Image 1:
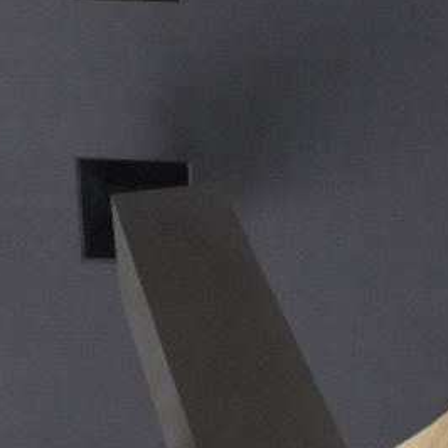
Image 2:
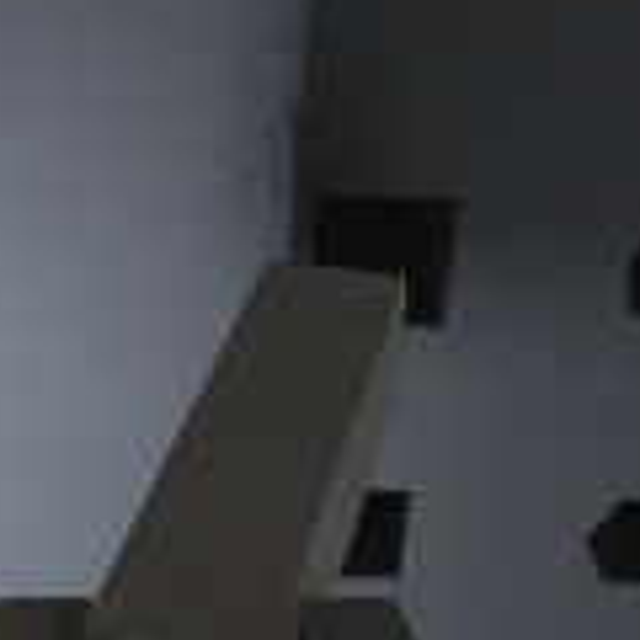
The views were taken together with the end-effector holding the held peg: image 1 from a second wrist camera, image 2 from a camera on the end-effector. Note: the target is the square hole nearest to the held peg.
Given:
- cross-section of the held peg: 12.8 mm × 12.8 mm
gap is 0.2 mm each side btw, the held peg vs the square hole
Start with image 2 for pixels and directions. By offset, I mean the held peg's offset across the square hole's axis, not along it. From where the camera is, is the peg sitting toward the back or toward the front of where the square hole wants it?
back

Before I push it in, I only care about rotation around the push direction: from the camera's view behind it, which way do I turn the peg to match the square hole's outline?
Clockwise

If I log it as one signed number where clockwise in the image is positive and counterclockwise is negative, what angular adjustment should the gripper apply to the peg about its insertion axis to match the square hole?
2°

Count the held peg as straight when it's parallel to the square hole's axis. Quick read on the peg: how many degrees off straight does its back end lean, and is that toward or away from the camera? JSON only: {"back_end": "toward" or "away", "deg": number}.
{"back_end": "toward", "deg": 4}

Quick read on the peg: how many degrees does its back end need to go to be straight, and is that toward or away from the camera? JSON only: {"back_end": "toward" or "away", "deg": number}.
{"back_end": "away", "deg": 4}

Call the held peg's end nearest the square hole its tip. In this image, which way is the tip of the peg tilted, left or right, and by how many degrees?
Right, 14 degrees

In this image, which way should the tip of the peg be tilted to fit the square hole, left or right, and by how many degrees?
Left, 14 degrees

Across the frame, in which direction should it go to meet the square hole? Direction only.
right

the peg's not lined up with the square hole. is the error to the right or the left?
to the left

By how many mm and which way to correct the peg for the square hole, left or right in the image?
5.0 mm right
